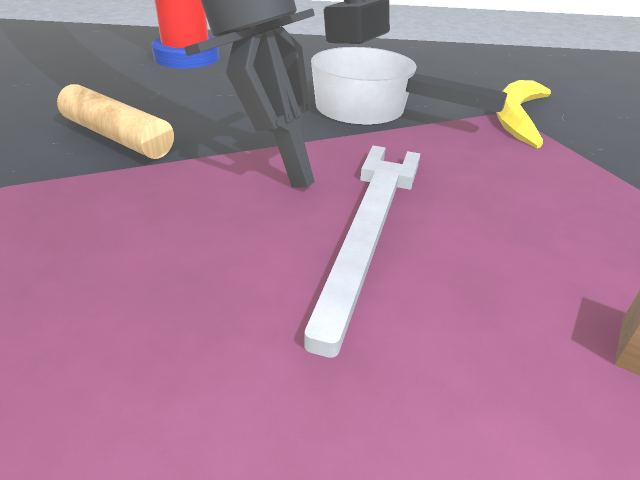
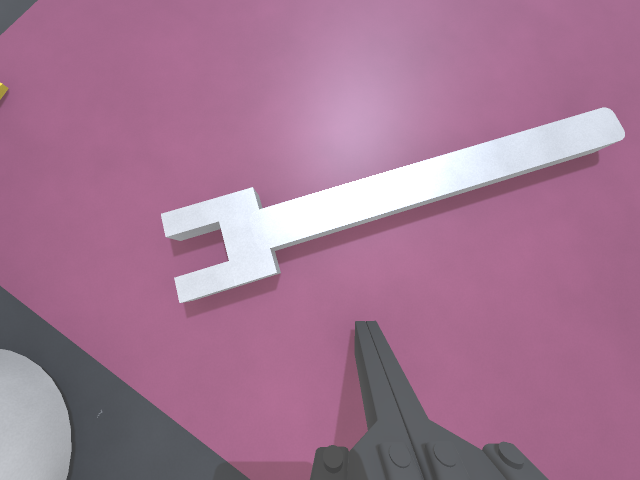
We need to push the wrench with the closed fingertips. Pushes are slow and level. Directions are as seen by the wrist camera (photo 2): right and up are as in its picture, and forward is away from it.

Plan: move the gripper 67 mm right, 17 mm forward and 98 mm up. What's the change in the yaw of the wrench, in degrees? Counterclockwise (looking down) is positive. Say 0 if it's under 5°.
12

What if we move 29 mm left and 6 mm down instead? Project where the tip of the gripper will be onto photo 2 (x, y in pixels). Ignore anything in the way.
(306, 350)

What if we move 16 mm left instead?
(333, 337)
